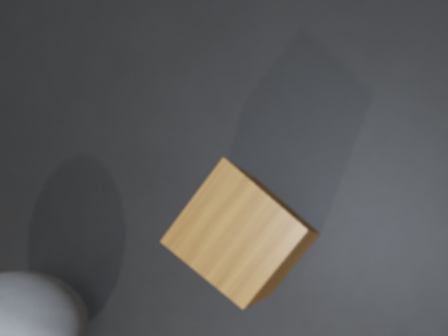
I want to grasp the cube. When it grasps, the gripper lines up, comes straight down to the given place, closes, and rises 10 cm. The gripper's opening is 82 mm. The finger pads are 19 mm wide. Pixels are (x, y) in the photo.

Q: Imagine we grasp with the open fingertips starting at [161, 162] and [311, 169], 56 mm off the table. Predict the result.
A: It slips out as the fingers close.
